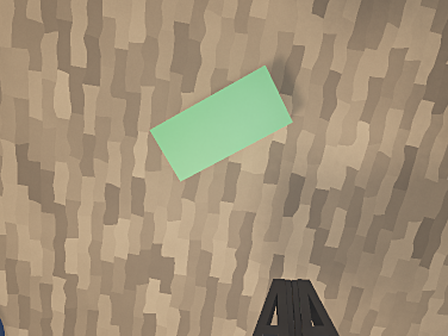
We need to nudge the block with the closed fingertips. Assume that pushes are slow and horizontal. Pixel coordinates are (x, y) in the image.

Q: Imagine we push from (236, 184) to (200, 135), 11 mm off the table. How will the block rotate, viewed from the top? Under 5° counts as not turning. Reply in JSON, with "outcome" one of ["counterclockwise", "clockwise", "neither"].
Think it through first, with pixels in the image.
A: In the image, it goes mostly up.
The center of mass is at (225, 125).
The push's line passes left of the center of mass.
Pushing up, left of the center of mass, turns it clockwise.
Answer: {"outcome": "clockwise"}
